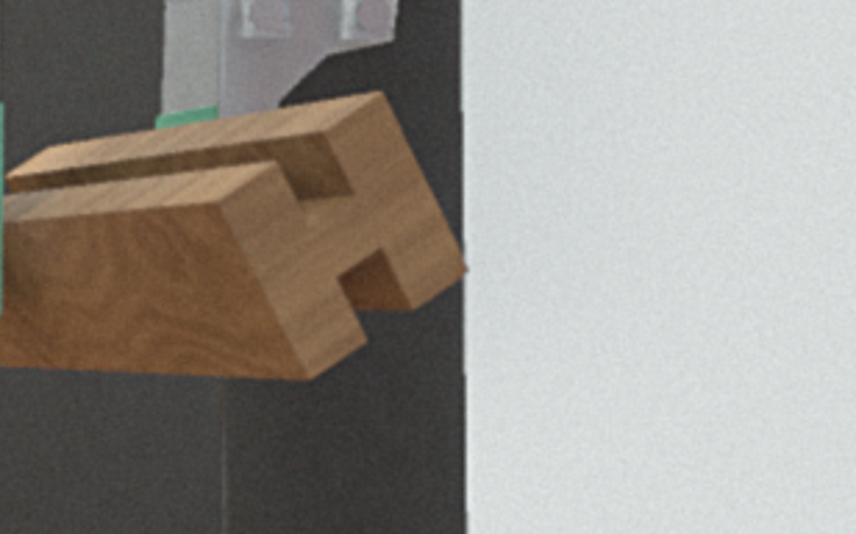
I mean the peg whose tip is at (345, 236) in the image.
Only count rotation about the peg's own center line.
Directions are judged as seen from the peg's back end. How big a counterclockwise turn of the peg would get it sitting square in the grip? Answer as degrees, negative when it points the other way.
31
